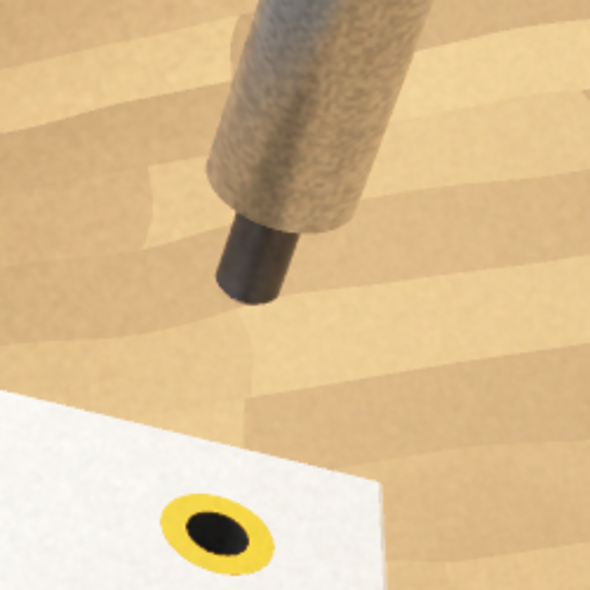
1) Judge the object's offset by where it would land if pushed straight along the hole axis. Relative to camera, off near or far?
Near

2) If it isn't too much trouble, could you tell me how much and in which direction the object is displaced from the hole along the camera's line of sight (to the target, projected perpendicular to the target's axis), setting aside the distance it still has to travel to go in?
1.8 mm toward the camera

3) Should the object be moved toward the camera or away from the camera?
away from the camera

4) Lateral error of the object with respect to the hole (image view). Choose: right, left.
Left

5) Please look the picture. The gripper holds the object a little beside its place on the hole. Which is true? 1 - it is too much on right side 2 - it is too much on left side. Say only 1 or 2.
2

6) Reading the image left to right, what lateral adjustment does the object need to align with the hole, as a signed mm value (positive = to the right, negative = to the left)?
+5.3 mm

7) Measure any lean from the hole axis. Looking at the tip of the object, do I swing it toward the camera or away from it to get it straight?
Toward

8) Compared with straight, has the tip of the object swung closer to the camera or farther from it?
farther
